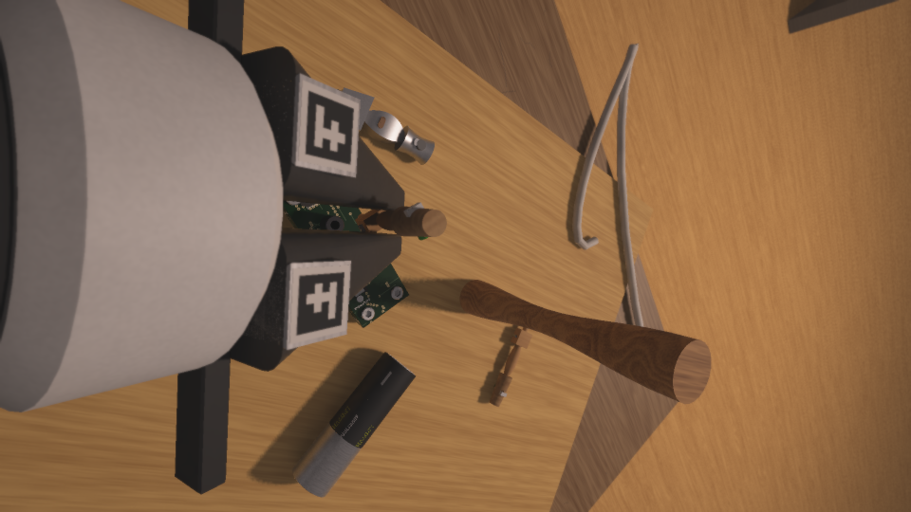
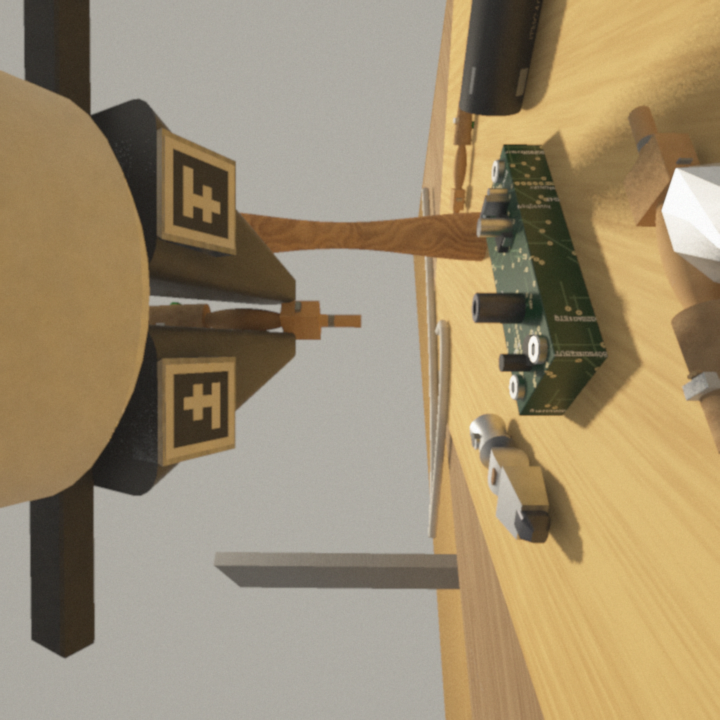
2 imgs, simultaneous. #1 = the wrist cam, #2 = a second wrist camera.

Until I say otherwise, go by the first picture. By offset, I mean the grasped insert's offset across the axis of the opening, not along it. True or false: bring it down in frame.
True

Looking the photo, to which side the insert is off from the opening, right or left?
Right

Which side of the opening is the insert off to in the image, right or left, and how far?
Right, 3 mm

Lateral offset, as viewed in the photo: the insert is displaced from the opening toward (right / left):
Right
